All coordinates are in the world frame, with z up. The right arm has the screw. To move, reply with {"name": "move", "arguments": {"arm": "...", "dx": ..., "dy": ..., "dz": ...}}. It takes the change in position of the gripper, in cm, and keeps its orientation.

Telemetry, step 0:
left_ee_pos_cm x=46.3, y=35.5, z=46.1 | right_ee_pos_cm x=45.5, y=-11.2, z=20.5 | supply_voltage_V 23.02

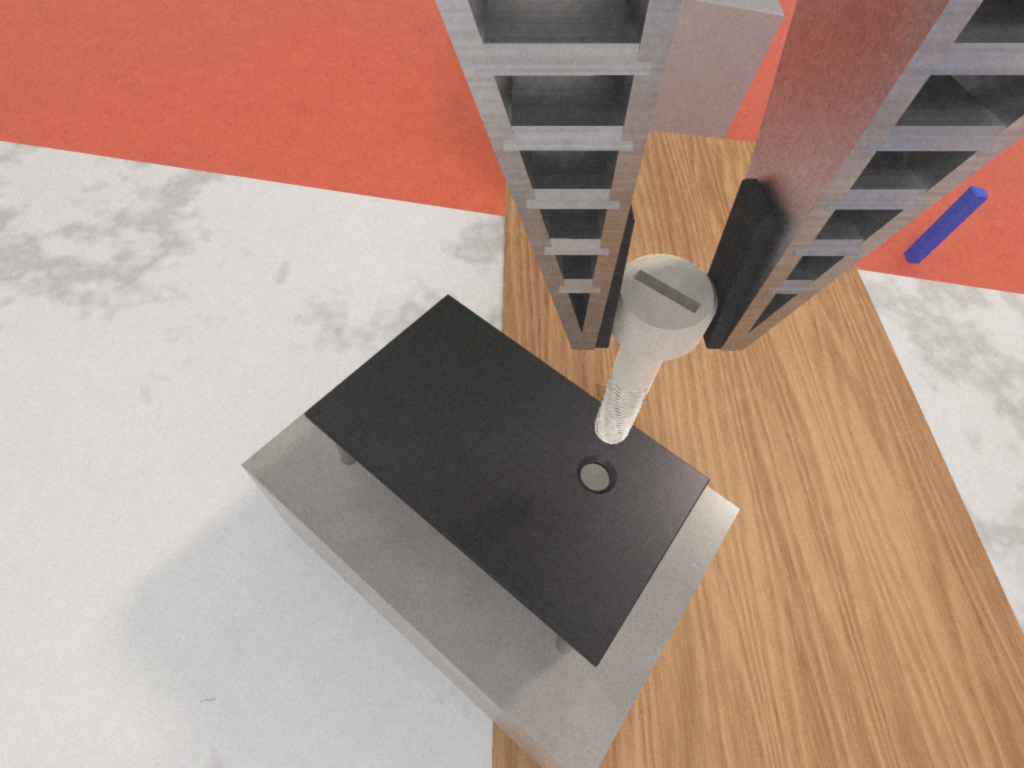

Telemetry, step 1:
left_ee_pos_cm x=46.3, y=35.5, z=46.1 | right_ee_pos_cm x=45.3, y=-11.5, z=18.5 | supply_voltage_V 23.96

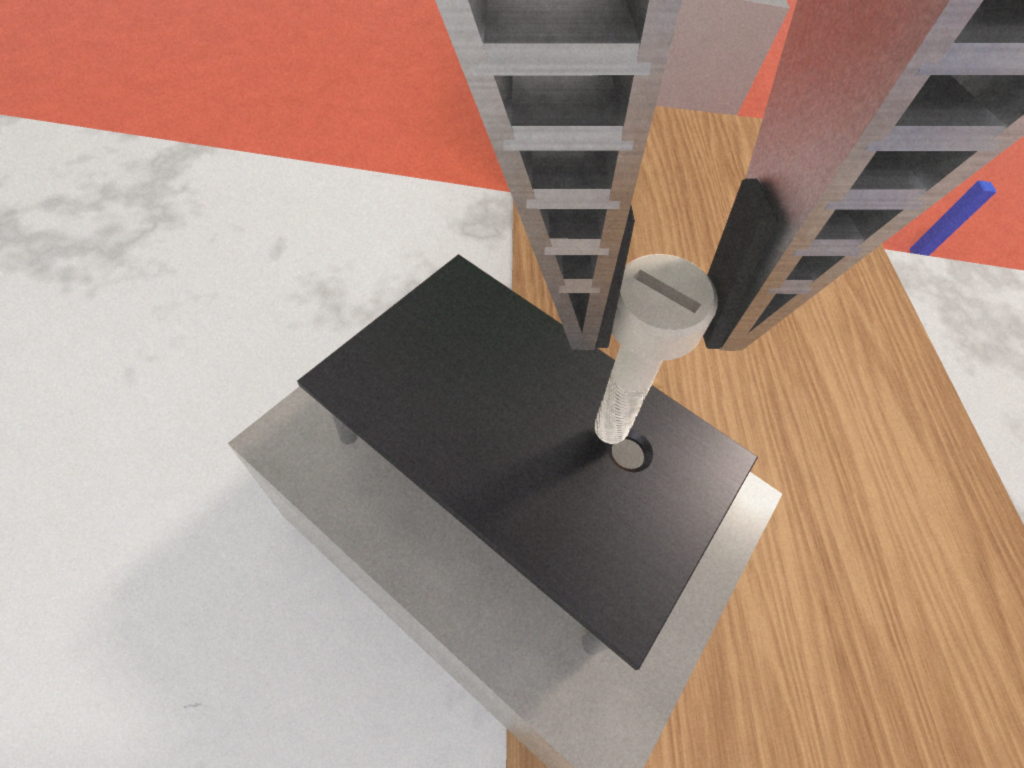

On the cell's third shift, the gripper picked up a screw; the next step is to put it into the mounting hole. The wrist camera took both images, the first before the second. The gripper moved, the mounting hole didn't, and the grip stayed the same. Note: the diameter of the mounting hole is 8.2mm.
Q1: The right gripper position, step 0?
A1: x=45.5, y=-11.2, z=20.5

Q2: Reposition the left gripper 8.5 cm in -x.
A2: {"name": "move", "arguments": {"arm": "left", "dx": -8.5, "dy": 0.0, "dz": 0.0}}
